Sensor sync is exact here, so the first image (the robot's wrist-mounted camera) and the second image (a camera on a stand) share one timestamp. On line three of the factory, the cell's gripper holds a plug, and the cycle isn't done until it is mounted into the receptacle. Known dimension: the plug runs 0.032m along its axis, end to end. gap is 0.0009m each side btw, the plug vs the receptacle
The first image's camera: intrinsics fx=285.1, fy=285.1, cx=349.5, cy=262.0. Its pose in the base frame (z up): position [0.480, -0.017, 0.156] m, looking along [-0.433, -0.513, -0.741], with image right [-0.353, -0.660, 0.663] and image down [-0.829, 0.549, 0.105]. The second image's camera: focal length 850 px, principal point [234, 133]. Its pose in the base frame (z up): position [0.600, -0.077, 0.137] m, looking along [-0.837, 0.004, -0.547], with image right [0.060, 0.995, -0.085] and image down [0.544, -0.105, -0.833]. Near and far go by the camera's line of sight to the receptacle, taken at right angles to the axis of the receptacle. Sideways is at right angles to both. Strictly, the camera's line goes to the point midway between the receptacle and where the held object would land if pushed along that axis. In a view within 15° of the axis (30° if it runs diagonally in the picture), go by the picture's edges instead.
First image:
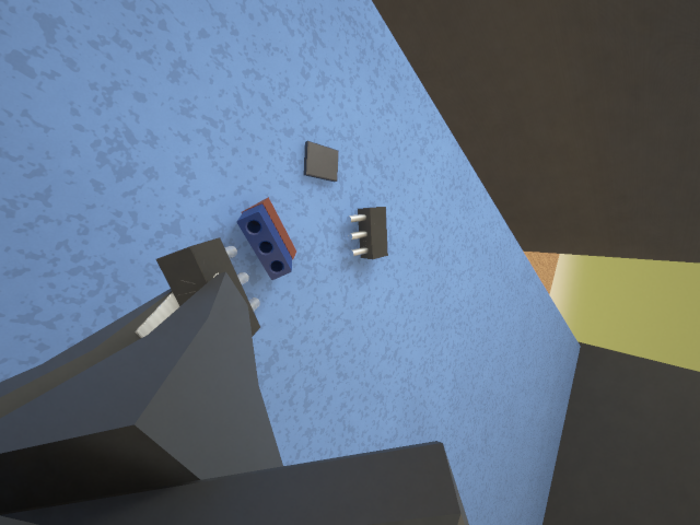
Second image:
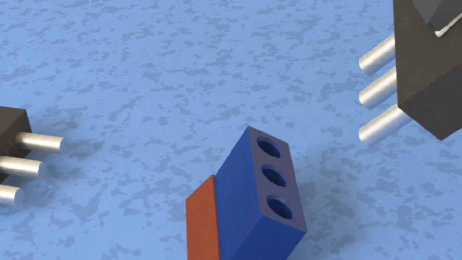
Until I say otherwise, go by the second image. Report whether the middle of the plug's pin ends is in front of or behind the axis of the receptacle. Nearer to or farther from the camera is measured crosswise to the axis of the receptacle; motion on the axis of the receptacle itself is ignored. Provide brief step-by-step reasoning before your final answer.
The second image: leading end at [365, 100], receptacle at [275, 175]
The first image: leading end at [243, 277], receptacle at [265, 247]
Let g be the gap along the axis, d the offset away from the second image's camera, and s the offset to the right in the second image
s ≈ 6.9 mm
In the second image it looks 25.4 mm out along the axis: 0.89 g + 0.46 d - 0.01 s = 25.4
In the first image it looks 14.5 mm out along the axis: 0.36 g + 0.9 d + 0.23 s = 14.5
Solving: g = 26.7 mm, d = 3.7 mm
=> behind

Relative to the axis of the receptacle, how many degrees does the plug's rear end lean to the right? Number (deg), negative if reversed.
16

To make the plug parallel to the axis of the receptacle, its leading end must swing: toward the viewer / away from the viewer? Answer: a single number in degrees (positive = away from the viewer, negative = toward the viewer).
-9

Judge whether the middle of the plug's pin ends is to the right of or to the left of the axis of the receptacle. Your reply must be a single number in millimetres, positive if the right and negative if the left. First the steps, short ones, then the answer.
Leading end at [365, 100], receptacle at [275, 175]
Gap along the axis ≈ 26.9 mm
Pushed straight in, it lands at [303, 187]
Its miss has a component of 29.2 px to the right
Scale that way ≈ 4.23 px/mm
Offset = 29.2 / 4.23 = 6.9 mm
=> 6.9
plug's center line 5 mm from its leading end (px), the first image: [238, 281]
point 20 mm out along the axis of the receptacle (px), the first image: [261, 263]
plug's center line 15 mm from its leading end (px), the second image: [417, 64]
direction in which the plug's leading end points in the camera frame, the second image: [-0.64, 0.50, 0.58]
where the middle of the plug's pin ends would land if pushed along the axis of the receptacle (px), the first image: [251, 254]
